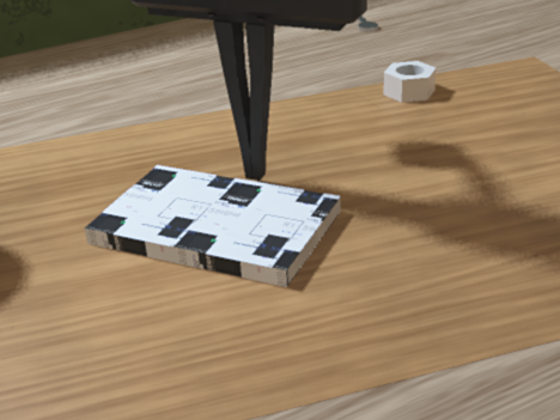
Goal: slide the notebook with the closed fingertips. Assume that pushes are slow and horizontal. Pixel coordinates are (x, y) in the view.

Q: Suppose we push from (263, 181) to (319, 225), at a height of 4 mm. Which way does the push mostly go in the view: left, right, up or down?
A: right

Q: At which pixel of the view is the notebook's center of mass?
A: (215, 219)

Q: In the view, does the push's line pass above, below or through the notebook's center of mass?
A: Above it

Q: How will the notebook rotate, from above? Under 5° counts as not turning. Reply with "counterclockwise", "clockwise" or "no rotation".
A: clockwise
